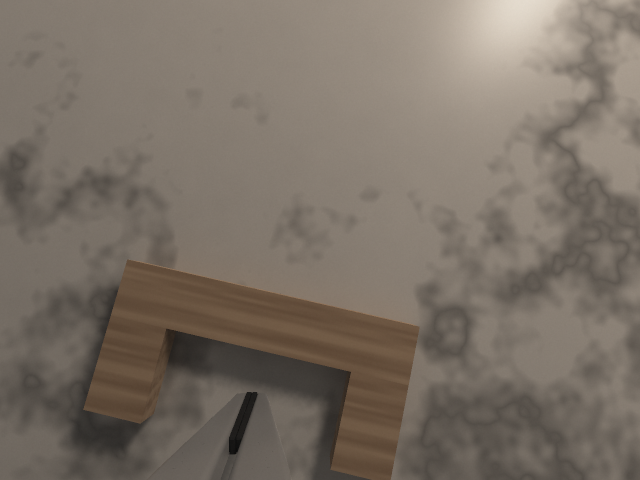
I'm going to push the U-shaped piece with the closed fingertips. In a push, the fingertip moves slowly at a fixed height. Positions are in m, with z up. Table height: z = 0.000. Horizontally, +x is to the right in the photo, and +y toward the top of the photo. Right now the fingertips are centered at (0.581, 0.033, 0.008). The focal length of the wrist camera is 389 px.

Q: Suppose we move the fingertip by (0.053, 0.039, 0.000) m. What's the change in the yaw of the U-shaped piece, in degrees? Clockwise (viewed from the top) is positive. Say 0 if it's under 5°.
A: -22

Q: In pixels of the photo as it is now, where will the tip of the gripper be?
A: (385, 299)

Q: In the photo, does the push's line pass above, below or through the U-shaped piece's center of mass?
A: Below it
